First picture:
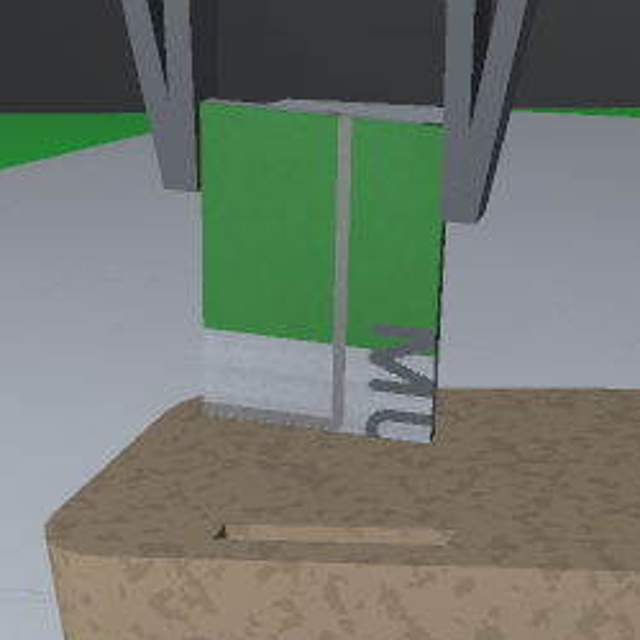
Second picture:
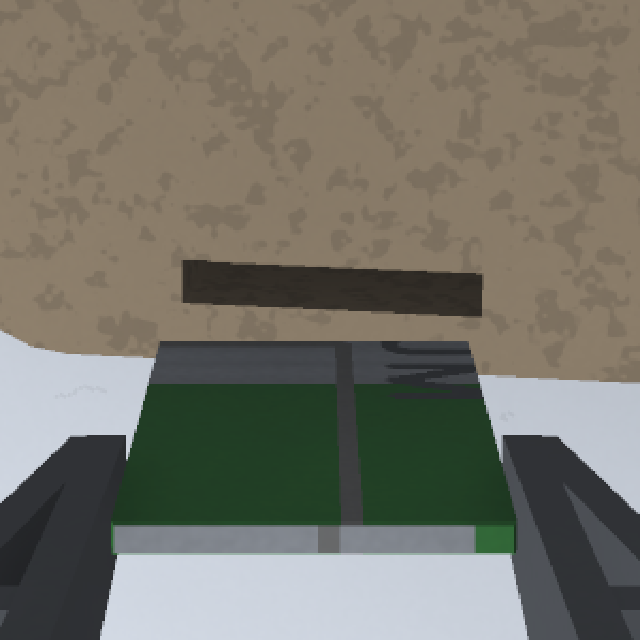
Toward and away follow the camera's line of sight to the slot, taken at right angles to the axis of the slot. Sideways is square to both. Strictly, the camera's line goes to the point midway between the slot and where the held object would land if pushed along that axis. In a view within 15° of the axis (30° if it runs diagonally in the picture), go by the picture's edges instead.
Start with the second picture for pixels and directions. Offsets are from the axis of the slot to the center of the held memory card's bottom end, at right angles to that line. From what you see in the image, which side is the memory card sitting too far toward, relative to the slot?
The right
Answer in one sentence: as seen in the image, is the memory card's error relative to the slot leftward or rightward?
Its error is rightward.
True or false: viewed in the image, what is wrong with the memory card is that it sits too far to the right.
True
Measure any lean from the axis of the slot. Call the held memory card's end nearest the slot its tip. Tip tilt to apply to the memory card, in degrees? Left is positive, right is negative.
-7°
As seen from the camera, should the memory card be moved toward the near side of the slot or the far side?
near
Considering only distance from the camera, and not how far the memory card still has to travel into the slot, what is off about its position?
It is too far from the camera
